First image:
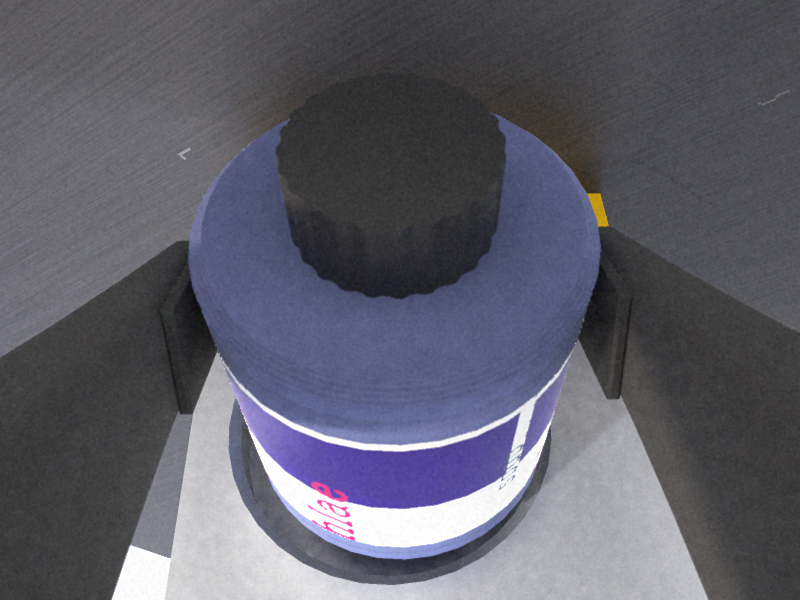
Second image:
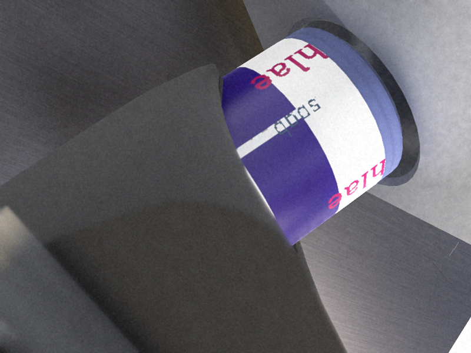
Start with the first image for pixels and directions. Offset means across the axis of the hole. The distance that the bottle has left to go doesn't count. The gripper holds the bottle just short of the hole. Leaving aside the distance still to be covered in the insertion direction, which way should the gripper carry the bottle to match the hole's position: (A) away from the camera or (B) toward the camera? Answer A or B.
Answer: A
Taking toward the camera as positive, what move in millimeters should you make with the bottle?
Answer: -0.6 mm
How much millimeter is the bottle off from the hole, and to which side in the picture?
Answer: 2.1 mm to the right
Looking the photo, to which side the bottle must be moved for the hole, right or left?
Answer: Left
